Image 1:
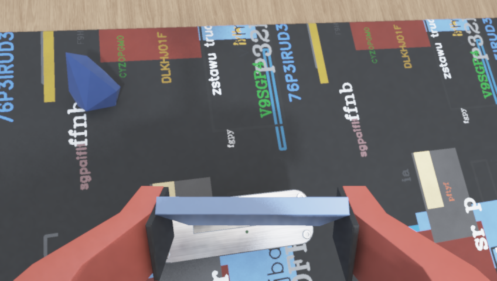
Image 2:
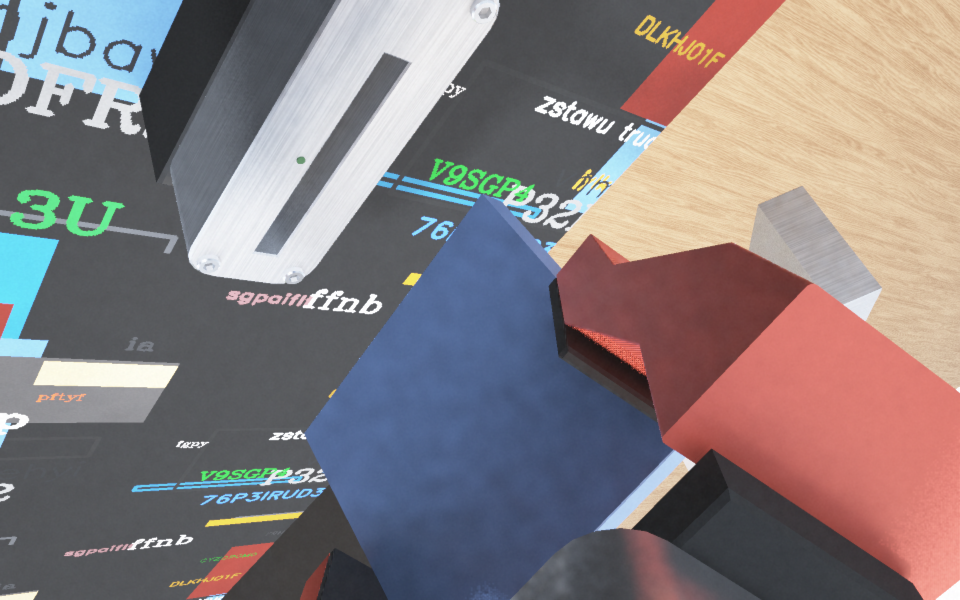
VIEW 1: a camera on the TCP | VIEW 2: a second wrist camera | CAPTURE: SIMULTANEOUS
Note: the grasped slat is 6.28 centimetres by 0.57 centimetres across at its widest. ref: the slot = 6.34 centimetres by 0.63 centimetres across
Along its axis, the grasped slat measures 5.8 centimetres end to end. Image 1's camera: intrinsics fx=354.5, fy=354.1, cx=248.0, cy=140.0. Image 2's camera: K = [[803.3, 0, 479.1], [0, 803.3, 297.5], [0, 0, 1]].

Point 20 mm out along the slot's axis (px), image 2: x=348, y=230
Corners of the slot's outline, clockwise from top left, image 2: x=384, y=54, x=409, y=63, x=277, y=256, x=254, y=252
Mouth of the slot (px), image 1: x=245, y=221
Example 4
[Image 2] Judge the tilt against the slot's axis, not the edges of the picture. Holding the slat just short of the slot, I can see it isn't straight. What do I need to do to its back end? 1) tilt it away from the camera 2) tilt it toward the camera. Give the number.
1
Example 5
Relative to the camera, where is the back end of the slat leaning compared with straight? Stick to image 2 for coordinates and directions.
Toward the camera
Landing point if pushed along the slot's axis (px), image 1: x=238, y=222
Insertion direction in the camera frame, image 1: [-0.18, 0.25, 0.95]
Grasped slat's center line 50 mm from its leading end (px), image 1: x=252, y=208
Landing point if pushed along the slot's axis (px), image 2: x=333, y=151
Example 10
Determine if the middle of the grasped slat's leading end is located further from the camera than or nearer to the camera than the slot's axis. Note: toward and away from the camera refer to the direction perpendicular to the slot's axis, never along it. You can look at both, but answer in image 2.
Nearer
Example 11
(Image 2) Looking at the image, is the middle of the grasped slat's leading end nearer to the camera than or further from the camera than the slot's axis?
Nearer
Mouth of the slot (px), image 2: x=325, y=165
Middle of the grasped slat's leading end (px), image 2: x=397, y=323
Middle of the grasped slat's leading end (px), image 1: x=253, y=219
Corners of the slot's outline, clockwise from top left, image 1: x=193, y=222, x=293, y=209, x=295, y=219, x=194, y=233
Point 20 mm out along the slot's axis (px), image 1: x=251, y=219
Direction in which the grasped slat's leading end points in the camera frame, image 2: [-0.50, -0.65, 0.57]
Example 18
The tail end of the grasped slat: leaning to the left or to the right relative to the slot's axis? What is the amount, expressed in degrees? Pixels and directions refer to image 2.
Right, 11°
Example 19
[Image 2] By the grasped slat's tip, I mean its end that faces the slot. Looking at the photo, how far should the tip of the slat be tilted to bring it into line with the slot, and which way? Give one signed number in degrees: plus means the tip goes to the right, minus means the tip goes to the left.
11°
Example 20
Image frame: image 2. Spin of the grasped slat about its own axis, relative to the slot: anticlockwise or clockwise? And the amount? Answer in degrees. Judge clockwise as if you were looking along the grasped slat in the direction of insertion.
Clockwise, 8°
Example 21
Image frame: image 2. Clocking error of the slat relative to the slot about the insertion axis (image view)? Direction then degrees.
CW 8 deg
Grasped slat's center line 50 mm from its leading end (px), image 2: x=536, y=532
